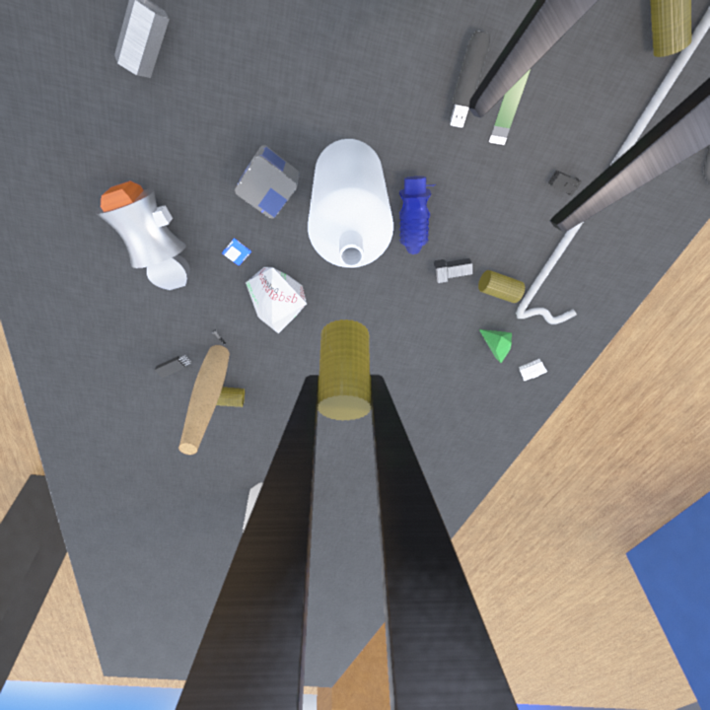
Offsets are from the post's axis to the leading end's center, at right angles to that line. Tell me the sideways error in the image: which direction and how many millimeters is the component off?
Left, 4 mm
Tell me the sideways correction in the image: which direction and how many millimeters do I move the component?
Right, 4 mm
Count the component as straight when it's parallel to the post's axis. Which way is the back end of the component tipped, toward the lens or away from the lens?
Away from the lens
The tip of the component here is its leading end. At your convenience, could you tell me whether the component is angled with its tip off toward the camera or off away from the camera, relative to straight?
Toward
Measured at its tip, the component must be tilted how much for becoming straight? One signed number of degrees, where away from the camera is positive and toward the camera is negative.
+15.2°
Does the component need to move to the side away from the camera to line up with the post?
Yes
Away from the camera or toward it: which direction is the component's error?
Toward the camera.
